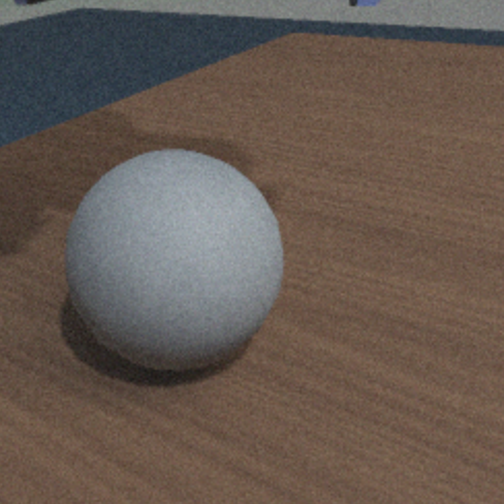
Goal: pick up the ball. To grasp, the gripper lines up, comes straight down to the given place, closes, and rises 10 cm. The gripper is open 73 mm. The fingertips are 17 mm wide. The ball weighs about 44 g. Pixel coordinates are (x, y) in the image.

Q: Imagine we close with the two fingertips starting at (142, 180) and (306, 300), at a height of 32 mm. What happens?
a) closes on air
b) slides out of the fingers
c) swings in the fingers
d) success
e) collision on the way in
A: d
